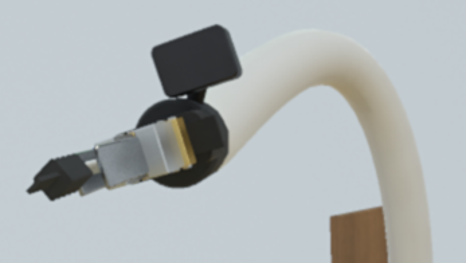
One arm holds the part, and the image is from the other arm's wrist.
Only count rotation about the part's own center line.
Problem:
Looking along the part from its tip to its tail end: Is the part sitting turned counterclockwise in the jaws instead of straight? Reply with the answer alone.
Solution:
Yes
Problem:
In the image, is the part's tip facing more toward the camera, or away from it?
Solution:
Toward
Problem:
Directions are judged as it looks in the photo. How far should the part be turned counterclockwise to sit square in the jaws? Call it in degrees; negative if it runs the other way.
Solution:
-26
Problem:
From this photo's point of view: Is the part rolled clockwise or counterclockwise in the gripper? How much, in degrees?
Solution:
Counterclockwise, 26°
